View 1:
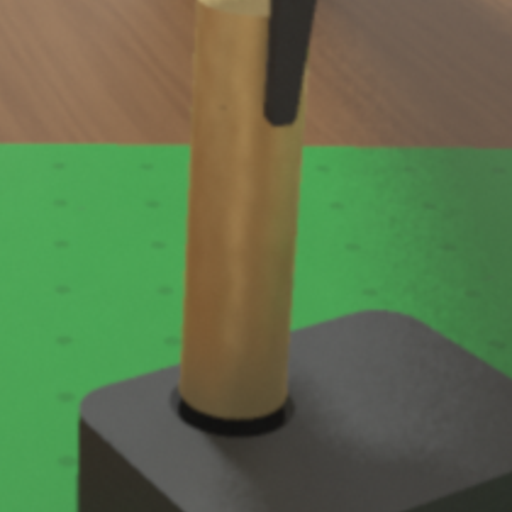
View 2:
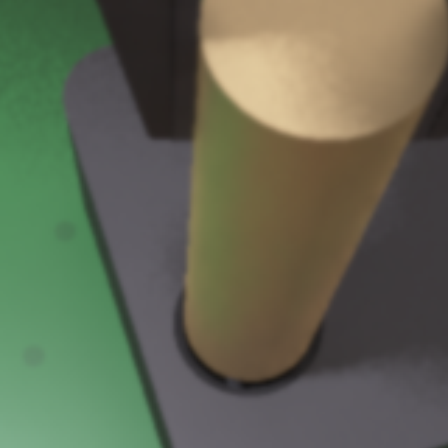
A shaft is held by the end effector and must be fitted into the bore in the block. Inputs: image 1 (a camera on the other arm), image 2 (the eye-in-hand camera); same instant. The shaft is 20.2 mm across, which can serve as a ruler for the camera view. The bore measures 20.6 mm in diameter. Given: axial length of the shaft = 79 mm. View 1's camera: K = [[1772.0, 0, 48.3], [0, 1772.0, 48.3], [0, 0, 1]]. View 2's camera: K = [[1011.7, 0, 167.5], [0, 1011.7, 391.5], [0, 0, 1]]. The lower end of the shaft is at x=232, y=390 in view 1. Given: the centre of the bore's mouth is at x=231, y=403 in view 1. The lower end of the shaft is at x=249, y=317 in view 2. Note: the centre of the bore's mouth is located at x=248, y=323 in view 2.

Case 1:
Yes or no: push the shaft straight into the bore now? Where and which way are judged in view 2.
Yes. It's lined up and straight, so push it straight in.
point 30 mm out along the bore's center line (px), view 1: x=239, y=262
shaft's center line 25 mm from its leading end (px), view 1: x=239, y=272
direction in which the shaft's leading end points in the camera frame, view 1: [-0.01, 0.94, 0.34]
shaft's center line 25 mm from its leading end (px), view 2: x=264, y=260
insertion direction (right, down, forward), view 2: [0.00, 0.23, 0.97]
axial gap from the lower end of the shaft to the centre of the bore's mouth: 3 mm
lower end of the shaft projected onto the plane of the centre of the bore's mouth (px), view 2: x=248, y=323
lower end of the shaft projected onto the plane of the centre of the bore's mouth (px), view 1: x=231, y=403
